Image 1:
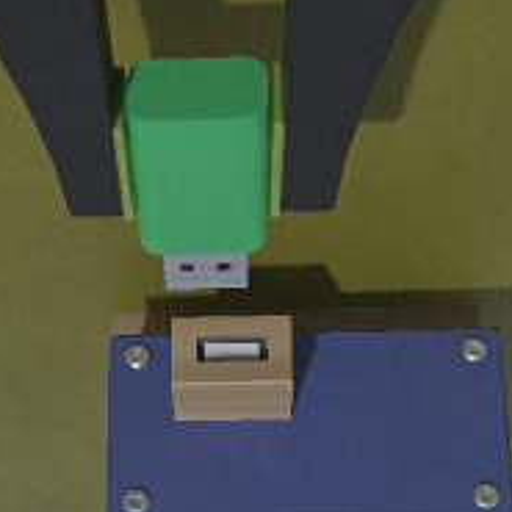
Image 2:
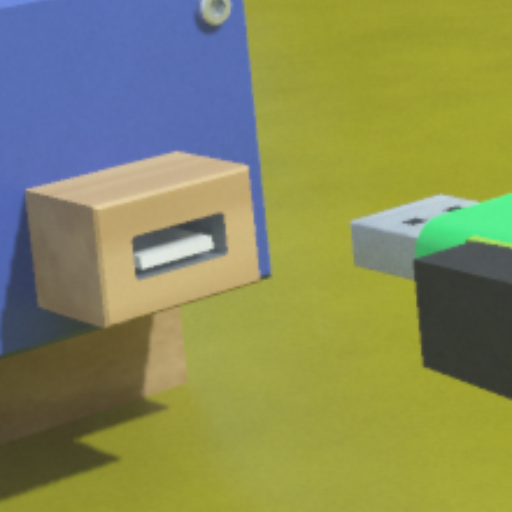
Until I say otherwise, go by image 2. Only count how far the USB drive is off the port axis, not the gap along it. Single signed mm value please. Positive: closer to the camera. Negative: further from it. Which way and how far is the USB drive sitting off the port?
-1

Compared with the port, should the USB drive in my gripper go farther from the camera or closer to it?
It should go closer to the camera.

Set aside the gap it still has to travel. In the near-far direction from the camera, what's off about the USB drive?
It's too far from the camera.

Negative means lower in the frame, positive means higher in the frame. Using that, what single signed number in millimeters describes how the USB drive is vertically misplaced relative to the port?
+7 mm
